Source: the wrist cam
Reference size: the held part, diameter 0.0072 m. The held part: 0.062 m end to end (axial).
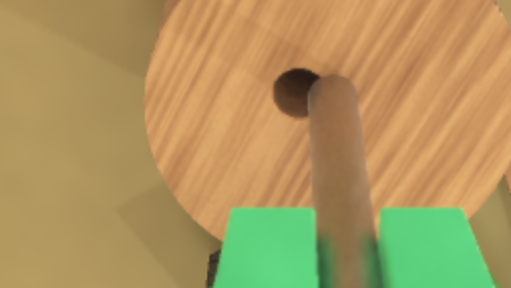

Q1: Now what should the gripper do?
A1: Shift the held part 4.8 mm left. Then guide it straight in.
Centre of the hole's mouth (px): [299, 94]
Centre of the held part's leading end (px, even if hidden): [332, 95]
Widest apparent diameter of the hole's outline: 54 px
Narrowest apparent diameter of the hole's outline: 49 px
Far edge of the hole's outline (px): [300, 118]
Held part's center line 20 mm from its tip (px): [338, 159]
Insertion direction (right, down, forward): [0.00, -0.52, 0.86]
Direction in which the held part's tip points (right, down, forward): [0.00, -0.52, 0.86]
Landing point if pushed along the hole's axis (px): [332, 94]
